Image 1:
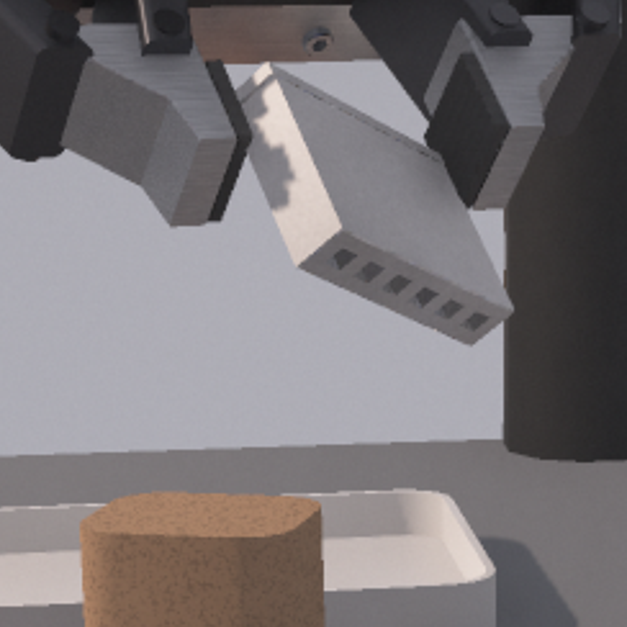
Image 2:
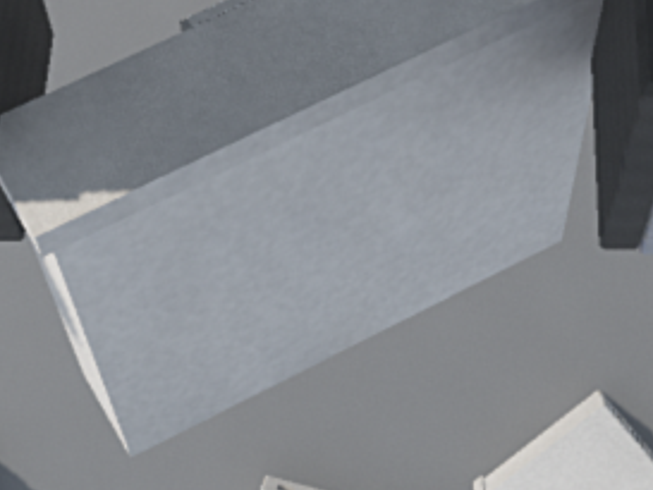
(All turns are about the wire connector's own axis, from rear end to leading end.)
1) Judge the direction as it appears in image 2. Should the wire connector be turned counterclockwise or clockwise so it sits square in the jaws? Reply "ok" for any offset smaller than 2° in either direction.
Clockwise
